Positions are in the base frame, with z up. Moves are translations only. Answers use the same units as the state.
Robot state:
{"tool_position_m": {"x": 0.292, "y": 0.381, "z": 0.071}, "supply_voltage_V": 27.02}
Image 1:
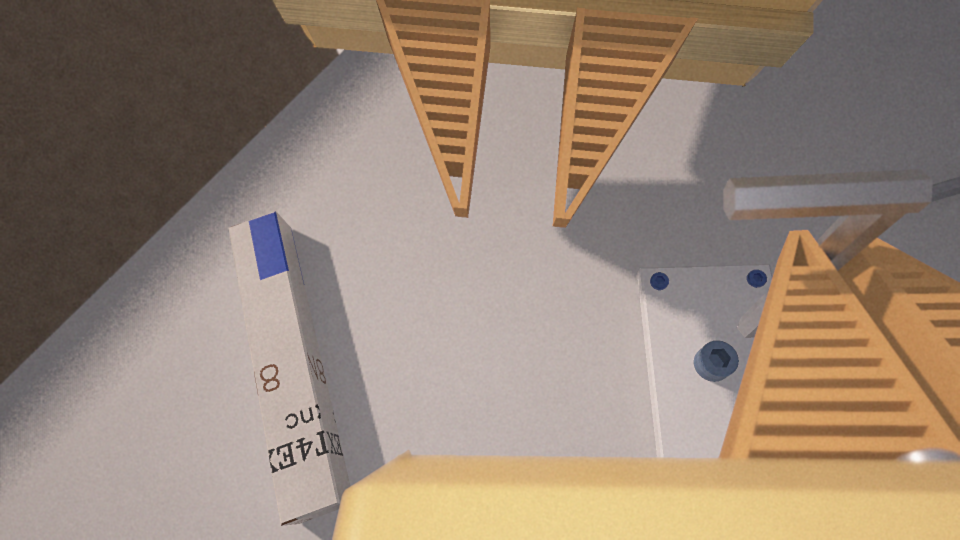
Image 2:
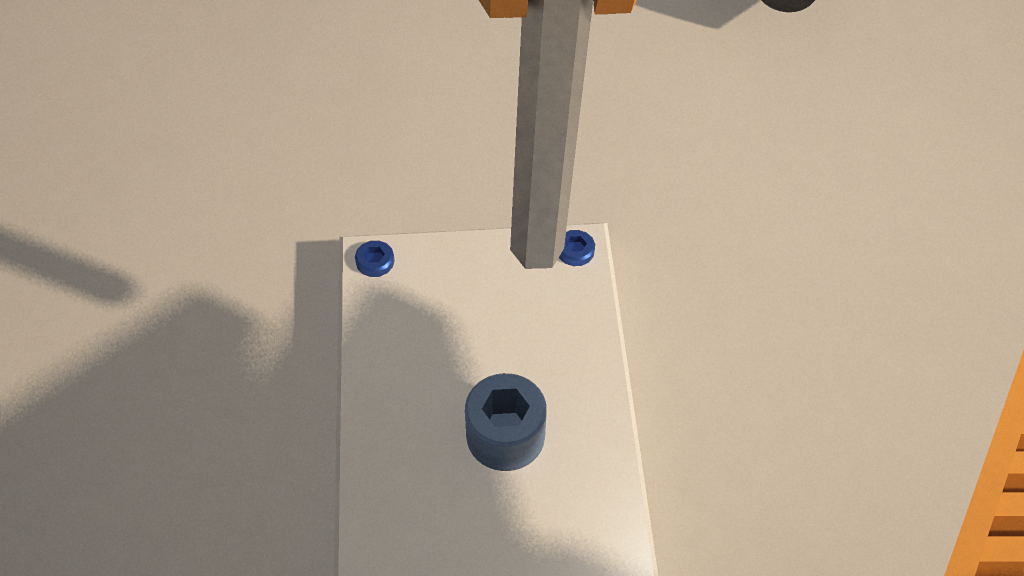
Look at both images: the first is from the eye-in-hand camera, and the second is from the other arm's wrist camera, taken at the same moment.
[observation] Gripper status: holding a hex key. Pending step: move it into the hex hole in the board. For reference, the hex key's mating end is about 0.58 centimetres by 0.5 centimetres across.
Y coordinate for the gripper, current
0.381 m
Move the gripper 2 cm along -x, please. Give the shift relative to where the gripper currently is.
{"x": -0.020, "y": 0.000, "z": 0.000}
